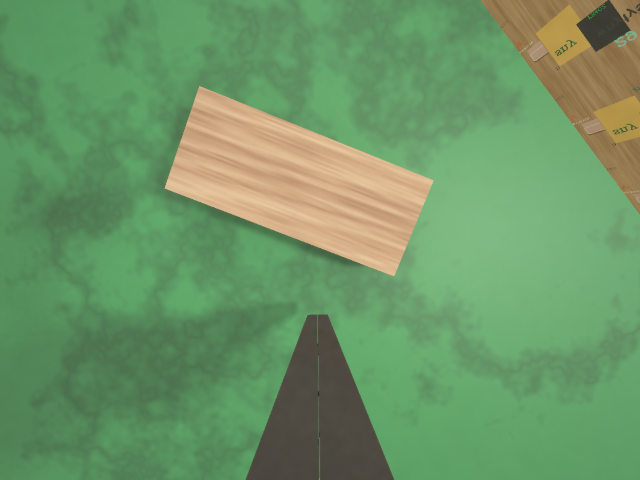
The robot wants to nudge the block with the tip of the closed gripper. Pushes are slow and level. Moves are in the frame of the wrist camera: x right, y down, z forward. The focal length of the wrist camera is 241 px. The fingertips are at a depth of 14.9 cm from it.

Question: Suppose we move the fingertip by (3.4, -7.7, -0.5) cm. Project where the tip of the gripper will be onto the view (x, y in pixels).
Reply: (373, 193)

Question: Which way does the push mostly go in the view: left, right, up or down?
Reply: up

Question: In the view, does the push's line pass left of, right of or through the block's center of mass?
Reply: Right of it

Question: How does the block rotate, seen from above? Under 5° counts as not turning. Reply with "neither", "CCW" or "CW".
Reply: CCW

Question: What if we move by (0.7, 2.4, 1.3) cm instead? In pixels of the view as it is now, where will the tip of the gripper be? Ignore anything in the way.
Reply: (328, 347)

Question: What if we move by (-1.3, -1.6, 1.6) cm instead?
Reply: (299, 288)

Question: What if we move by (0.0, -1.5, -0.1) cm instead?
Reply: (317, 295)

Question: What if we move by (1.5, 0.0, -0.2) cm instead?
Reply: (342, 320)
